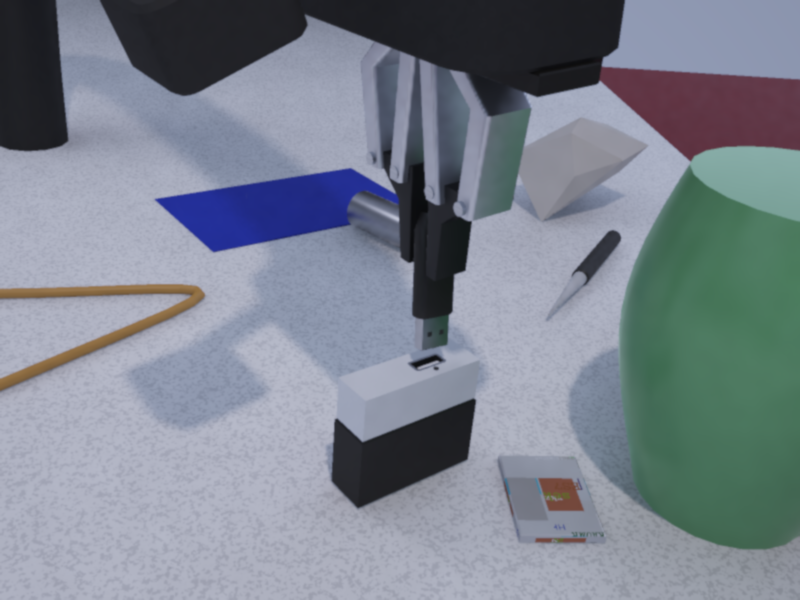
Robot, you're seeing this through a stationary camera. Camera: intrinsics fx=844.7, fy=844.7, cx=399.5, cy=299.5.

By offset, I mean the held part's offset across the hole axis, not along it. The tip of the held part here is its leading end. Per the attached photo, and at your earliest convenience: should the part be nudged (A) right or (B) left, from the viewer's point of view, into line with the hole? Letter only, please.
B
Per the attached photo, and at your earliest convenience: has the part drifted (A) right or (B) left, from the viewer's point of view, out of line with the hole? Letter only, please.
A
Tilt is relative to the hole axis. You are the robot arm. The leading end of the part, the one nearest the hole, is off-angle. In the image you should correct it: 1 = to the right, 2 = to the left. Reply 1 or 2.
2
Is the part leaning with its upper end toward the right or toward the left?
Its upper end is leaning toward the left.
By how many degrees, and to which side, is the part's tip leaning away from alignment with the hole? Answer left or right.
4 degrees, right
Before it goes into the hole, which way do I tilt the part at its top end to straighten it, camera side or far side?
Camera side
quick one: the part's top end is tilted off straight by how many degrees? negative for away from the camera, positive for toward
-11°
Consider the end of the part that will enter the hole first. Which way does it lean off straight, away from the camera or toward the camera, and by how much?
Toward the camera, 11°
